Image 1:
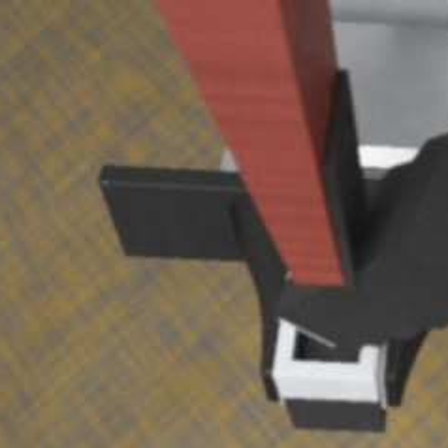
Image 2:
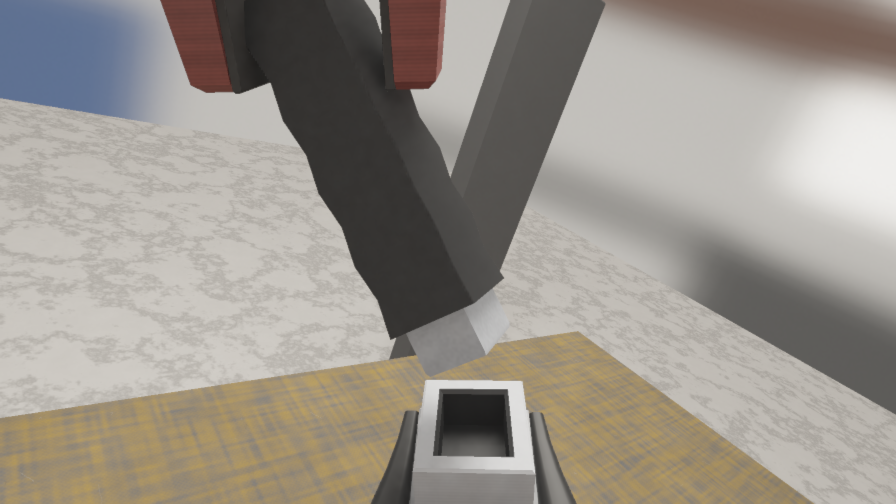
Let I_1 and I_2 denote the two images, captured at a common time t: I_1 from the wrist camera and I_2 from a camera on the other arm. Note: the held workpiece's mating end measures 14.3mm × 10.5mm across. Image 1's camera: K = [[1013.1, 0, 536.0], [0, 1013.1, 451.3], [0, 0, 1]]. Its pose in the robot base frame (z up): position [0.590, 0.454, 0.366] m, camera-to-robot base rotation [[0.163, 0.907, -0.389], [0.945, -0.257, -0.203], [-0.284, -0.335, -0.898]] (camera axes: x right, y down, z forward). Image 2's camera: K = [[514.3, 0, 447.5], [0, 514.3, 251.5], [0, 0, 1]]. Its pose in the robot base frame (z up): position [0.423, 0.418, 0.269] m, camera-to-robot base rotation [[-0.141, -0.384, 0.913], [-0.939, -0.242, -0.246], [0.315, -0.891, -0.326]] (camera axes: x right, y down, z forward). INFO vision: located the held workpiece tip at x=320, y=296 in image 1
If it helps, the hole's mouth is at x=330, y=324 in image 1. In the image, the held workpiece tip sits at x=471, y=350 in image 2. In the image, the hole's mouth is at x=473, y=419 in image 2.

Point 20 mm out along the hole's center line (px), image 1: x=313, y=261
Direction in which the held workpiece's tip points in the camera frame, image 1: [-0.48, 0.01, 0.88]
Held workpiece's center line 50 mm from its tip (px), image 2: x=334, y=72
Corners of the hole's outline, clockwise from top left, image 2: x=442, y=390, x=504, y=391, x=509, y=454, x=437, y=452
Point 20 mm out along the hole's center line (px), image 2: x=473, y=315
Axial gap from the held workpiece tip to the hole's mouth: 12.4 mm
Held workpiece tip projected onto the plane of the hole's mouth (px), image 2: x=472, y=412
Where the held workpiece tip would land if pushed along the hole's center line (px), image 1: x=330, y=332

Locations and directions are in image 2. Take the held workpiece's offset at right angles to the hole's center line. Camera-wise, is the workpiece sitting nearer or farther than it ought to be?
farther

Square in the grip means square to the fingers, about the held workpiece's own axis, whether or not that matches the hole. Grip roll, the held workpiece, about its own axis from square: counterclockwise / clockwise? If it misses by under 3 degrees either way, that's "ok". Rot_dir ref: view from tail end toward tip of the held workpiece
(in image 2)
Clockwise

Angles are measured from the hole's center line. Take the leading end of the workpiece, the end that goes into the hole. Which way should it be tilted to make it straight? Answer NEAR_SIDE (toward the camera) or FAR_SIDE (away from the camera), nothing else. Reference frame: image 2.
FAR_SIDE

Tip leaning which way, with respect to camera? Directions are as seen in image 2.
Toward the camera.

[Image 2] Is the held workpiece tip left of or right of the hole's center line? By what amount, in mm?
Left, 0.3 mm

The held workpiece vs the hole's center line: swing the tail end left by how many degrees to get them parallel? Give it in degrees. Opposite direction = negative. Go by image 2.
-26

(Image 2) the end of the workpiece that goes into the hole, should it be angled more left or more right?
left

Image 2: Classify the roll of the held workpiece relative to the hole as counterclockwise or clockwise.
Clockwise

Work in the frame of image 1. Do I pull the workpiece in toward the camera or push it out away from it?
Push it out away from the camera, 1.9 mm.

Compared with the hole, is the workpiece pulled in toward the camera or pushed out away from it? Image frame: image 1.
Pulled in
